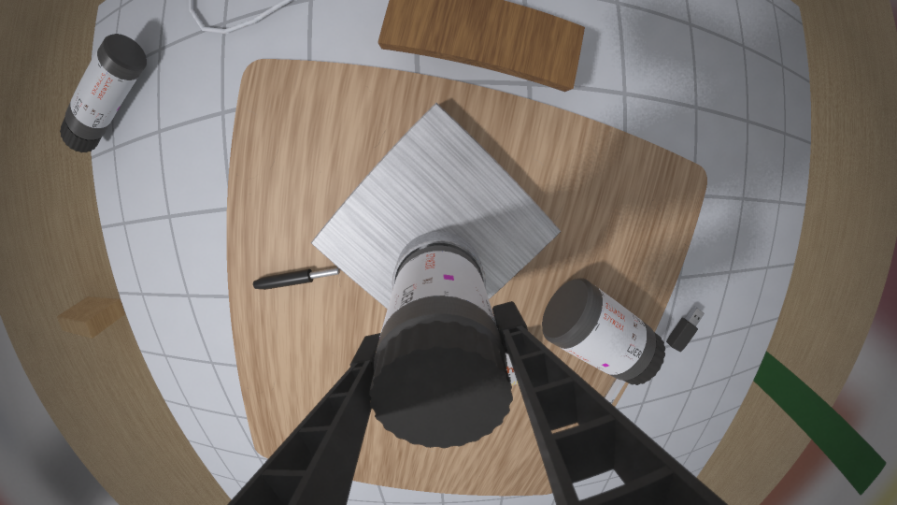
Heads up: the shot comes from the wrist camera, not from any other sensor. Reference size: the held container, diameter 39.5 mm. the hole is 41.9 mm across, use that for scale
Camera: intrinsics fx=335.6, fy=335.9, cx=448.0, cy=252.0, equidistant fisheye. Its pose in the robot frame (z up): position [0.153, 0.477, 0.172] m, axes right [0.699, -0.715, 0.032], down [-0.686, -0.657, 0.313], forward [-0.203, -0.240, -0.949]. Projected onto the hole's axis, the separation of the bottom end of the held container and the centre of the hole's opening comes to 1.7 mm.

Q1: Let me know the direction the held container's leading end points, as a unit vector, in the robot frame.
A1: [0.00, 0.00, -1.00]
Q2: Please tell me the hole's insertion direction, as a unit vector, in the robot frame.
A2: [0.00, 0.00, -1.00]
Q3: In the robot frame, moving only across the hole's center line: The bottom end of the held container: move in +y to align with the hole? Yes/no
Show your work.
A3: Move right ≈ 0.0 mm, along [0.70, -0.71, 0.00]
Move away from the camera ≈ 1.1 mm, along [-0.71, -0.70, 0.00]
y: 0.0 × -0.71 + 1.1 × -0.7 = -0.8 mm
Answer: No
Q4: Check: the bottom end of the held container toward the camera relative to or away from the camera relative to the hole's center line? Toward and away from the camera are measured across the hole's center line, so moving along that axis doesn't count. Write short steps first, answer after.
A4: Leading end at (438, 285), hole at (439, 285)
Gap along the axis ≈ 1.7 mm
Pushed straight in, it lands at (438, 283)
Its miss has a component of 2.2 px toward the camera
Scale that way ≈ 1.96 px/mm
Offset = 2.2 / 1.96 = 1.1 mm
Answer: Toward
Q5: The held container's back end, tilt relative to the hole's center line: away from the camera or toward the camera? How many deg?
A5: 0 degrees
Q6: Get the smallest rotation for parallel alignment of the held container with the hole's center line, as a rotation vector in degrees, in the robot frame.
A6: [0, 0, 0]
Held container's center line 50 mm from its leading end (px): (440, 346)
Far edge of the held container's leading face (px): (439, 318)
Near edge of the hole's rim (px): (438, 242)
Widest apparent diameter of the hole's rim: 89 px
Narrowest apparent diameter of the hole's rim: 81 px
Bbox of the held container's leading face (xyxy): [400, 248, 476, 318]
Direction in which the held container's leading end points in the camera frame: [-0.03, -0.31, 0.95]
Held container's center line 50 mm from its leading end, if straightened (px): (439, 346)
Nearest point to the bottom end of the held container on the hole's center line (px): (439, 287)
